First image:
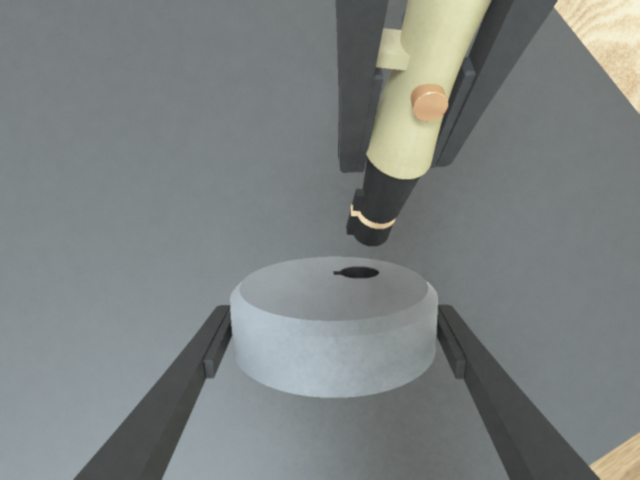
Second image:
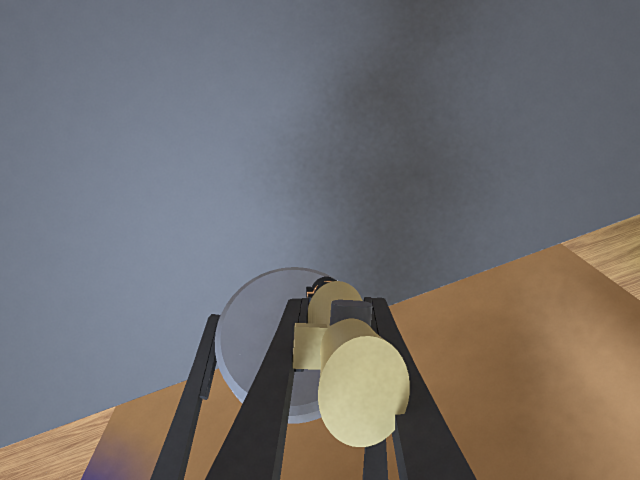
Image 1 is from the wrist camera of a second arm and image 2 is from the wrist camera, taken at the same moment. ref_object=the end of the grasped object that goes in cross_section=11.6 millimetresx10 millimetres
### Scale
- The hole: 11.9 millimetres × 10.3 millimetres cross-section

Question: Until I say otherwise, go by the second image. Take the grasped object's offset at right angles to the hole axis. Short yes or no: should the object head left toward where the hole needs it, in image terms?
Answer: Yes

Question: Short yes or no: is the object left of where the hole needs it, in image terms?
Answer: No

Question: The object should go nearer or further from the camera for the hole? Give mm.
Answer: Nearer, 3.2 mm.

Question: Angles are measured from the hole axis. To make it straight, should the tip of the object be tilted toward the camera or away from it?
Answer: The tip should be tilted 38.1° toward the camera.

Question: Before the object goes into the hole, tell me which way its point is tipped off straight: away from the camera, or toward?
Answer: Away

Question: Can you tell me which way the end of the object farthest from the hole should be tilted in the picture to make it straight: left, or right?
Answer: Left

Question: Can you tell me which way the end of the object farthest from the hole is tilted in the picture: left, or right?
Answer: Right
